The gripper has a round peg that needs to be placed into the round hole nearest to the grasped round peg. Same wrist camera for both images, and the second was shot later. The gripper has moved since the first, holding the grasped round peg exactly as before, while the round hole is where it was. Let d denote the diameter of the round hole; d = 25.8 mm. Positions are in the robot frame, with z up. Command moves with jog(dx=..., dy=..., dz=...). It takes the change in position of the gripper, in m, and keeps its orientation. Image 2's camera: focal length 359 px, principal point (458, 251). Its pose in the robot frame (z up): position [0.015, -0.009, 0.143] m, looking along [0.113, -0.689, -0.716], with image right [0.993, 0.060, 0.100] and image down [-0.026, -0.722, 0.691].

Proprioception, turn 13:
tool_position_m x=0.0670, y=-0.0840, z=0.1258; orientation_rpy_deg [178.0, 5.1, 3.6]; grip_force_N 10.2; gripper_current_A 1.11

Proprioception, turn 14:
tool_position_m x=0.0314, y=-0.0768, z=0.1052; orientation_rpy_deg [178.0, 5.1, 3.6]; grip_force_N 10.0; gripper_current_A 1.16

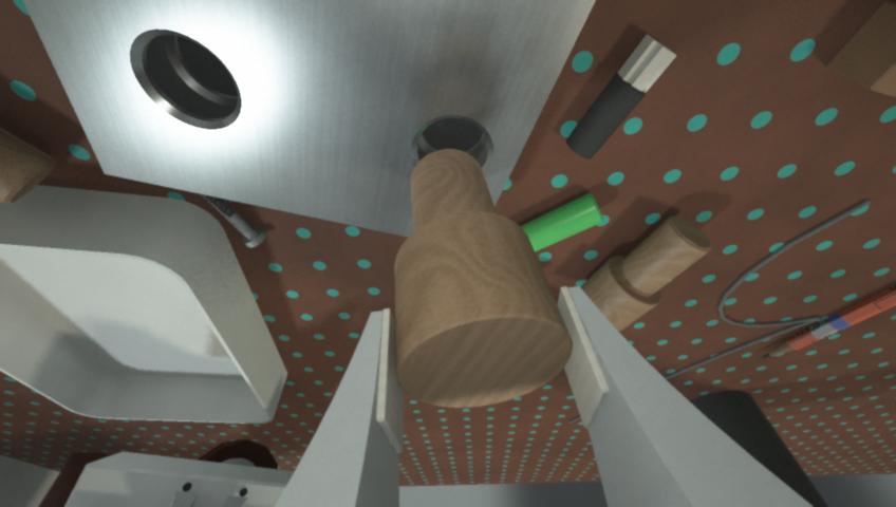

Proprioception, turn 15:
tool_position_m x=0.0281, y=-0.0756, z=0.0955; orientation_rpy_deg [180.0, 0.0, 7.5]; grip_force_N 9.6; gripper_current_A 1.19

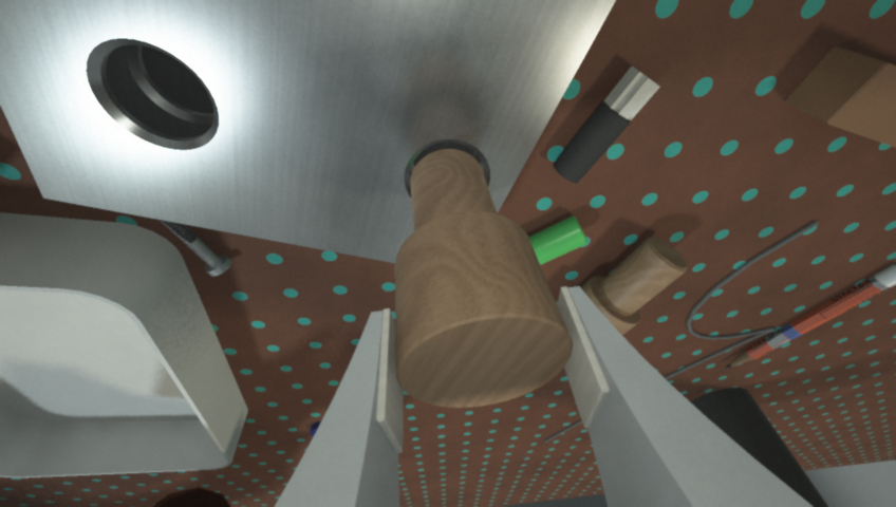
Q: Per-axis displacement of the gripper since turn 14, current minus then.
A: x=-0.0033, y=0.0012, z=-0.0097
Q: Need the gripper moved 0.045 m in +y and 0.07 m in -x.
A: jog(dx=-0.0700, dy=0.0450, dz=0.0000)
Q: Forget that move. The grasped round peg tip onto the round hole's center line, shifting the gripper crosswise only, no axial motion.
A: jog(dx=0.0004, dy=-0.0002, dz=0.0000)
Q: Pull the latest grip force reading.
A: 9.6 N
